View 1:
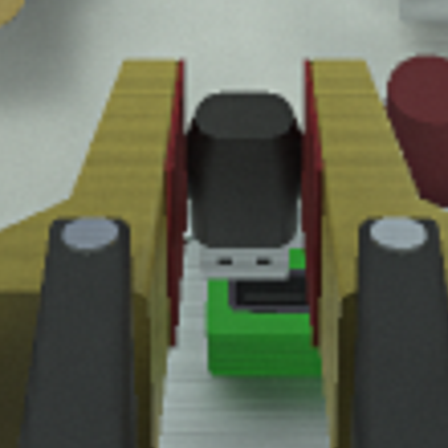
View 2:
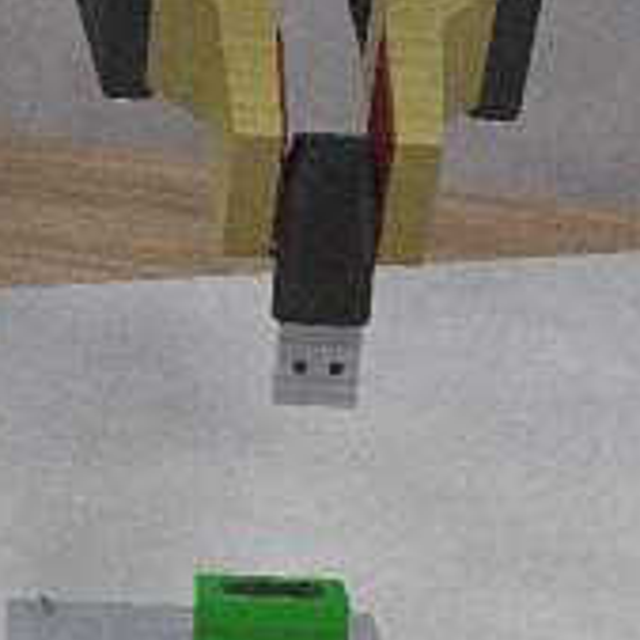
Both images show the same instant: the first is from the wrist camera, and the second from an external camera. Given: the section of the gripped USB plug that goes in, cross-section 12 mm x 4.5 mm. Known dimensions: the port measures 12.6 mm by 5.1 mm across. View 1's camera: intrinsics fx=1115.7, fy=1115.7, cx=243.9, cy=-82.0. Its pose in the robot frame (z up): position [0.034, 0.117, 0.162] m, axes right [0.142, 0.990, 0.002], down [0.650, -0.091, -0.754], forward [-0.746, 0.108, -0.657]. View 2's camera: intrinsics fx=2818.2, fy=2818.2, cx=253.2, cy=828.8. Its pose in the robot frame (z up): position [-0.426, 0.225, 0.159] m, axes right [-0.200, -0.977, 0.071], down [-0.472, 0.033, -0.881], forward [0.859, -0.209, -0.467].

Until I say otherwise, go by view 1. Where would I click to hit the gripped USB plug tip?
(244, 265)
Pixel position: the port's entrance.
(274, 290)
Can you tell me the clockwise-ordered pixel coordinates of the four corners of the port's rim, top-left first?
(235, 275), (312, 275), (314, 306), (234, 305)
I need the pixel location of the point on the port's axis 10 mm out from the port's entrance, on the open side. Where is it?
(275, 263)
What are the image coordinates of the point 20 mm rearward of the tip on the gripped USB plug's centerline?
(244, 193)
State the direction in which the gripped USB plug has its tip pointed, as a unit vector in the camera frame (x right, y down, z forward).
[0.00, 0.68, 0.73]
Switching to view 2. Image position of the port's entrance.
(272, 589)
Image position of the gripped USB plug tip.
(314, 403)
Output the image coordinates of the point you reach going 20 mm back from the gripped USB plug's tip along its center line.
(324, 264)
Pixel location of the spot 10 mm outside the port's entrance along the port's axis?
(276, 522)
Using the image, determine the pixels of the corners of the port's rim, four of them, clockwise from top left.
(227, 582), (314, 586), (317, 596), (229, 592)
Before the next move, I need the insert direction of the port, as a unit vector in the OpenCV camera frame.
[-0.06, 0.93, 0.35]
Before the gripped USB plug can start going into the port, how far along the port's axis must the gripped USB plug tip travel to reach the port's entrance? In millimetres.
26 mm
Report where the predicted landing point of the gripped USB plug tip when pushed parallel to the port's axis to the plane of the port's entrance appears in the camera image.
(301, 576)
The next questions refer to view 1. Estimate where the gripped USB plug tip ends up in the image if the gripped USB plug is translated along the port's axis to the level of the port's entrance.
(244, 336)
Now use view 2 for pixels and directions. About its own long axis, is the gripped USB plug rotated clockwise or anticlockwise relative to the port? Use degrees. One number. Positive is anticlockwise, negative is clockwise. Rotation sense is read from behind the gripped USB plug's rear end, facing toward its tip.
0
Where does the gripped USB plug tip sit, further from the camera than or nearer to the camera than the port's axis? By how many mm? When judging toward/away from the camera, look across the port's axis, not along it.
Further, 8 mm
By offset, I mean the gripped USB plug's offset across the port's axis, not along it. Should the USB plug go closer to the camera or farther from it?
Closer
